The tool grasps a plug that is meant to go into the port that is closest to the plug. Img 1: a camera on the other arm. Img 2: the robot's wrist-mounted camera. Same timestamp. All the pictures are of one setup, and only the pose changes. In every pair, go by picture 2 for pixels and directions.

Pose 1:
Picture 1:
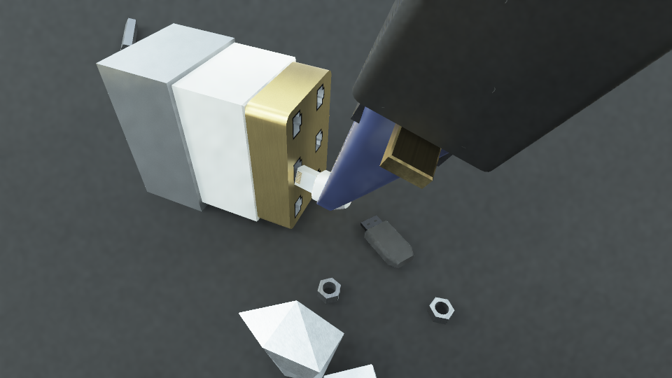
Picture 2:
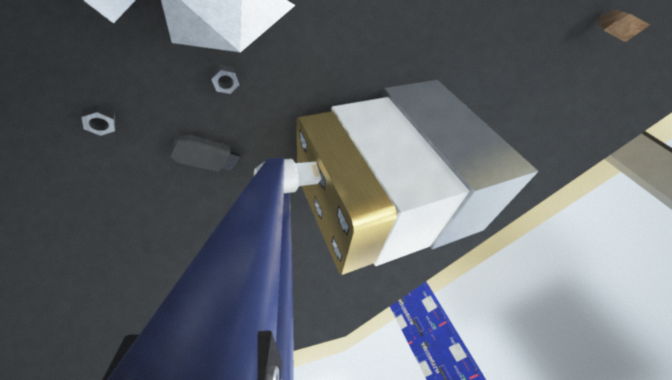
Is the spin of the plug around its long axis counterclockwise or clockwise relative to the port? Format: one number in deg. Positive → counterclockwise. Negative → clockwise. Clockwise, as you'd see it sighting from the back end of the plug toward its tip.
-18
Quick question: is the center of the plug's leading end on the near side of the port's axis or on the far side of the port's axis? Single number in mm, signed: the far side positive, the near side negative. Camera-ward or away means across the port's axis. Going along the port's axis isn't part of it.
2.4
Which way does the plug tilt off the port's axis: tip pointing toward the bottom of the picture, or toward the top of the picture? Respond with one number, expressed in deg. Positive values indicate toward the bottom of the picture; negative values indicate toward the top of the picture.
7

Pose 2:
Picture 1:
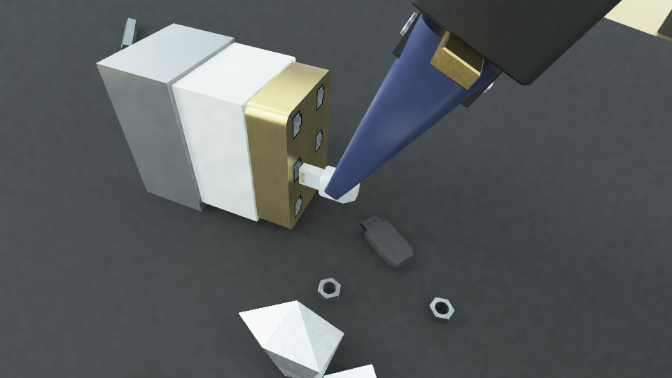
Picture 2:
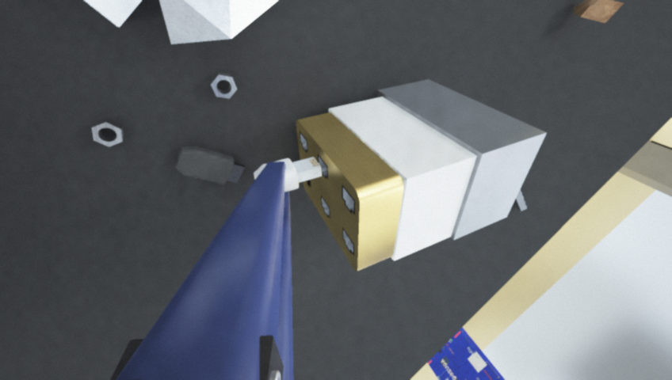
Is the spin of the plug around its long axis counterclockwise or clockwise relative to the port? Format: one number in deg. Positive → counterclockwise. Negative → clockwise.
0
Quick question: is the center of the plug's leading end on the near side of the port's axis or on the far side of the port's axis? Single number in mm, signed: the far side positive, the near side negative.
1.4
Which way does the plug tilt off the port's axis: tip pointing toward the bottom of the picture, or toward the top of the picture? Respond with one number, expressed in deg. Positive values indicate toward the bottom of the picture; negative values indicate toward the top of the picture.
1
